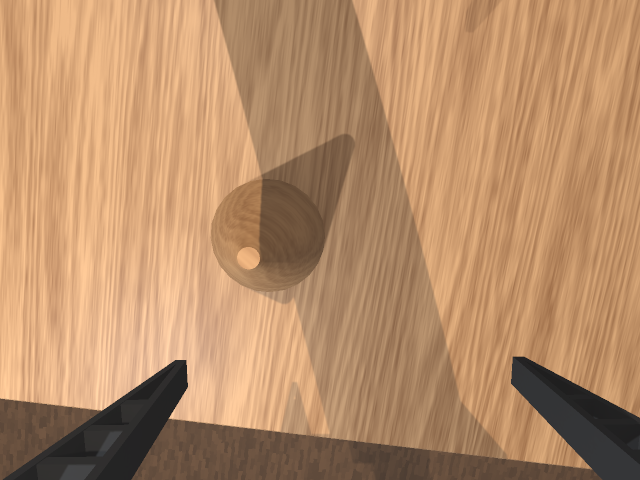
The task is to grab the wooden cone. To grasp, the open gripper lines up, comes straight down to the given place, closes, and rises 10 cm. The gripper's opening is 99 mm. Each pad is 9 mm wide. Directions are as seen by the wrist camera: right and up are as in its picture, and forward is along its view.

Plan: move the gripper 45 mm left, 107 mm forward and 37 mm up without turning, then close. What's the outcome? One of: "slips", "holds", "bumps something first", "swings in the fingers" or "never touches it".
holds

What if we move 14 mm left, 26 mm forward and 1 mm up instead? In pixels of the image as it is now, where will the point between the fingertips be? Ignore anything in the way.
(305, 345)

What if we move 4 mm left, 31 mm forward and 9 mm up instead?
(332, 322)

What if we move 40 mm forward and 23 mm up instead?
(342, 281)

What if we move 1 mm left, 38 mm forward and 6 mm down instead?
(341, 354)

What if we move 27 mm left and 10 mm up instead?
(262, 340)

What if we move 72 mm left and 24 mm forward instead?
(147, 349)

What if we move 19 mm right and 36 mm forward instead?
(390, 341)
